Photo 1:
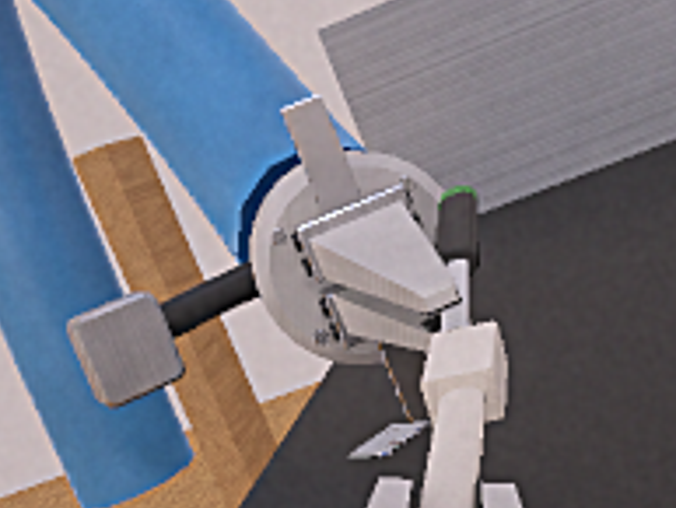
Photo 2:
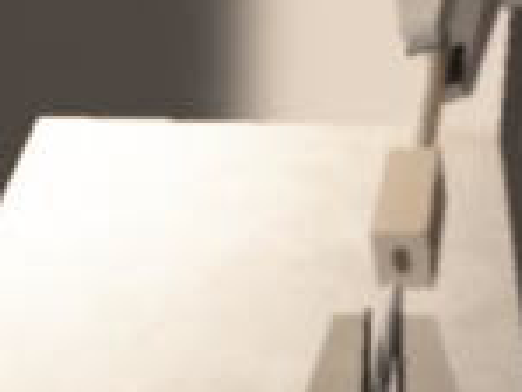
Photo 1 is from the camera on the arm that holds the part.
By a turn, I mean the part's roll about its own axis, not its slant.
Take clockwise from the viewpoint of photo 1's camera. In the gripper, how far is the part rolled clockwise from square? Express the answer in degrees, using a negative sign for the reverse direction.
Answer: -16.6
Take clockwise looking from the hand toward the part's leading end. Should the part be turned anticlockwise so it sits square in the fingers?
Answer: no
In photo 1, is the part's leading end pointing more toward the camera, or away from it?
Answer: away
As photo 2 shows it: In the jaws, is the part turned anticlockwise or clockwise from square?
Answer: clockwise
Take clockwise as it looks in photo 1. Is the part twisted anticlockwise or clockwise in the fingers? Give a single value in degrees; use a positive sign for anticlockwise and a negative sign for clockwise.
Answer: 16.6
